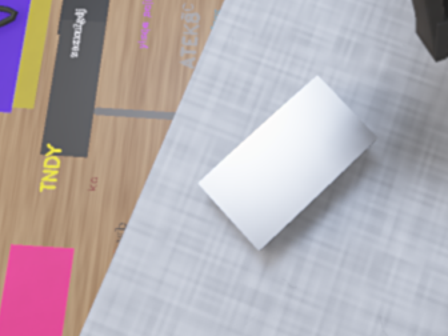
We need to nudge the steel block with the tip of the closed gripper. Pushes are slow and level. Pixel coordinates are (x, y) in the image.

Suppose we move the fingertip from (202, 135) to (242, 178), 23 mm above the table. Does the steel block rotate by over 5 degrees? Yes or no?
Yes
